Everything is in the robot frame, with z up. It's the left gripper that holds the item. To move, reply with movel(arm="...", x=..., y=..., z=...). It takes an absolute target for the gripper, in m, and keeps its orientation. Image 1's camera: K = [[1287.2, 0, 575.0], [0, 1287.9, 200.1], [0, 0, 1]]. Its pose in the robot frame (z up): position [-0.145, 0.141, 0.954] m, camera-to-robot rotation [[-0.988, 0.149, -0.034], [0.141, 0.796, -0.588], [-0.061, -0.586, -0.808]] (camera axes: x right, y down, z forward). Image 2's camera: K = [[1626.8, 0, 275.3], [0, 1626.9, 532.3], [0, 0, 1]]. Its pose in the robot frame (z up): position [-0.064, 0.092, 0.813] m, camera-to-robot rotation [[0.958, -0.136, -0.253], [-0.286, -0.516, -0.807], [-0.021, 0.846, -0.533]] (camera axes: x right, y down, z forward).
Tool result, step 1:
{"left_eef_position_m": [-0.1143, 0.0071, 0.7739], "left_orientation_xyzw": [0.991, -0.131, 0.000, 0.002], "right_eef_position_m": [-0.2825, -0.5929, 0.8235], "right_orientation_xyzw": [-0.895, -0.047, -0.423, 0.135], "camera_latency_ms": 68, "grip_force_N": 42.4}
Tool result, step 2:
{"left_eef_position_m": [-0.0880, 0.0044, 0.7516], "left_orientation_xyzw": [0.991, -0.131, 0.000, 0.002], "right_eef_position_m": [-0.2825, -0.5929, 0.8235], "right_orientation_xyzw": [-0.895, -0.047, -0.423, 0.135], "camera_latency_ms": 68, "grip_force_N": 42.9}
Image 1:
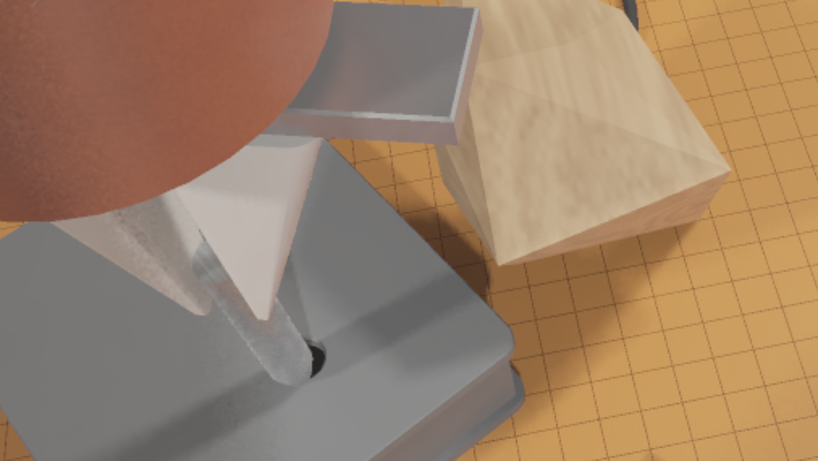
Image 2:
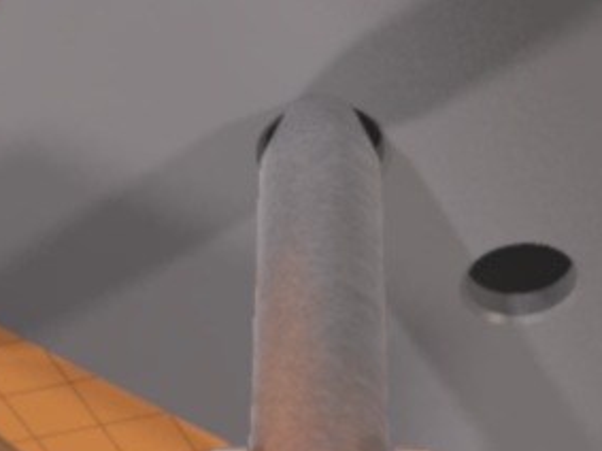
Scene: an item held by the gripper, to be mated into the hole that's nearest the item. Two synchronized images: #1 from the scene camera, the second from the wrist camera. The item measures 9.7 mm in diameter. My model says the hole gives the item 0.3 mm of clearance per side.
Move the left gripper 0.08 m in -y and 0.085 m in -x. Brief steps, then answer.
Now at [-0.0880, 0.0044, 0.7516]
Move by [-0.0850, -0.0800, 0.0000]
x: -0.0880 - 0.0850 = -0.1730
y: 0.0044 - 0.0800 = -0.0756
z: 0.7516 + 0.0000 = 0.7516
=> movel(arm="left", x=-0.1730, y=-0.0756, z=0.7516)

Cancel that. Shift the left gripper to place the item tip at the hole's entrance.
movel(arm="left", x=-0.0886, y=0.0008, z=0.7511)
